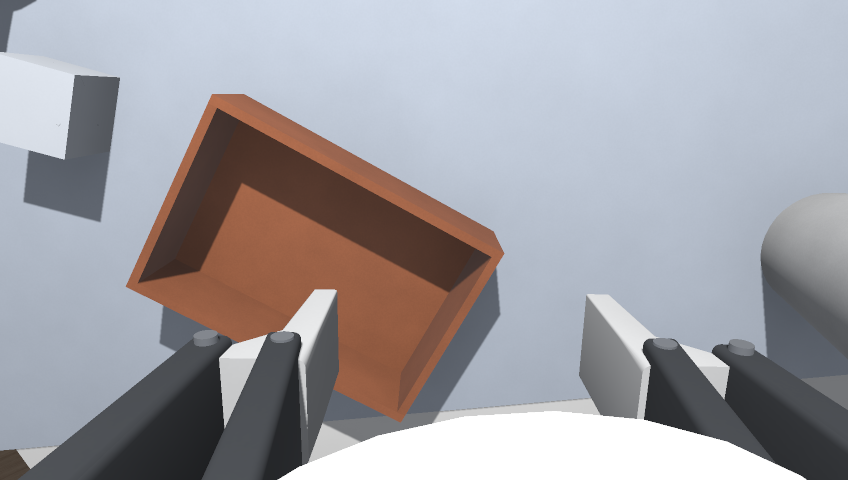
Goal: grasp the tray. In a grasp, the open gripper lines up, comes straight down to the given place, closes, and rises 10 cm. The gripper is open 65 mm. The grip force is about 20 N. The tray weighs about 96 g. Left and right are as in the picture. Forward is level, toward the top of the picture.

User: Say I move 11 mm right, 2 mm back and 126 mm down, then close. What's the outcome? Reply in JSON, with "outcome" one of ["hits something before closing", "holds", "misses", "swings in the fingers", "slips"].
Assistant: {"outcome": "holds"}
